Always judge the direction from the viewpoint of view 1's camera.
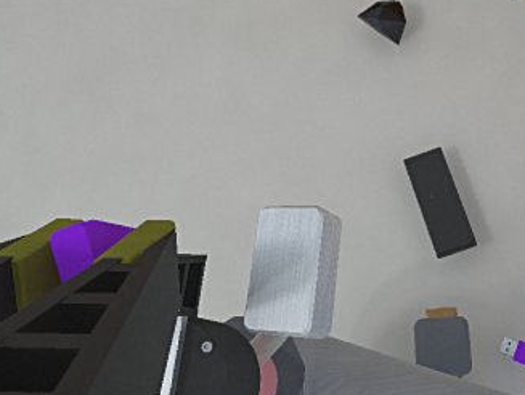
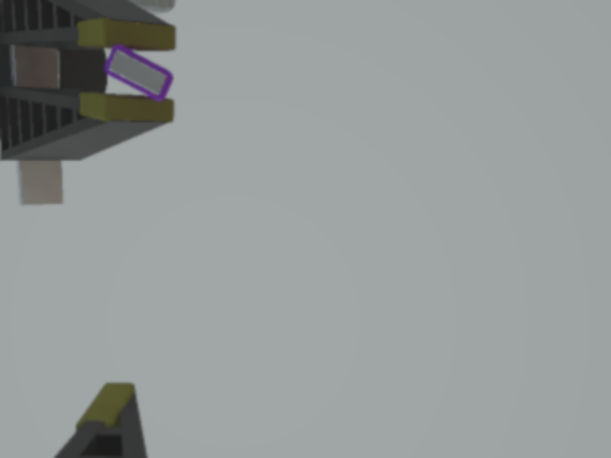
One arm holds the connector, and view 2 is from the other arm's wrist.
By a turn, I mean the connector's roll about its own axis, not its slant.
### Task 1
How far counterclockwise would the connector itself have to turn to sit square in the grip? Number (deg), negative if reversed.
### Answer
-23
